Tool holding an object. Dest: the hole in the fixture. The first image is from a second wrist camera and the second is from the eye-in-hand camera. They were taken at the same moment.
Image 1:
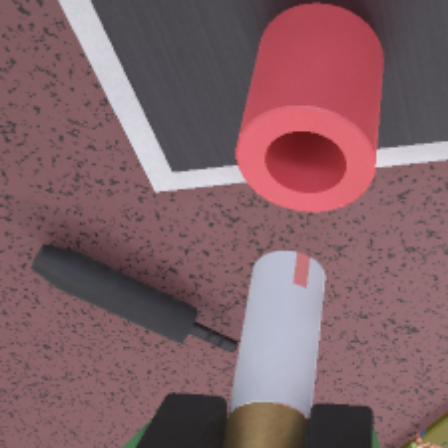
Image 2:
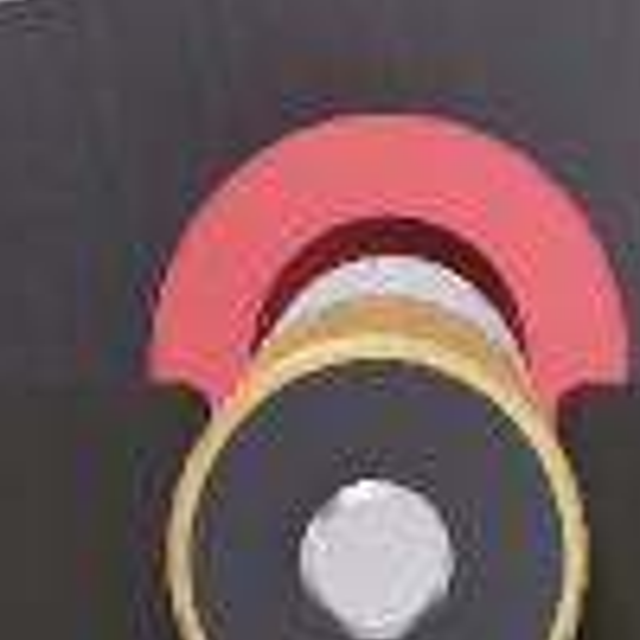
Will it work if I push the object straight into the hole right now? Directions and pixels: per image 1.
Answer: Yes. It's lined up and straight, so guide it straight in.
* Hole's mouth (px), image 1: (305, 163)
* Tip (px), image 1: (289, 273)
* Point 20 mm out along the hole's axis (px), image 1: (292, 253)
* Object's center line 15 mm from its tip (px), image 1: (278, 356)
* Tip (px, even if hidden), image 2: (391, 394)
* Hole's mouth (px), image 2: (389, 359)
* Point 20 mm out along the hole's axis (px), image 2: (390, 399)
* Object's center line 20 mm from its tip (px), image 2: (386, 449)
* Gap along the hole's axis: 23.4 mm
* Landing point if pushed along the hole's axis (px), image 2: (390, 348)
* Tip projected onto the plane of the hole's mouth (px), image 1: (305, 165)

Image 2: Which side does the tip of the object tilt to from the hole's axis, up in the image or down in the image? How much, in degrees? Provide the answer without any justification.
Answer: 0 degrees
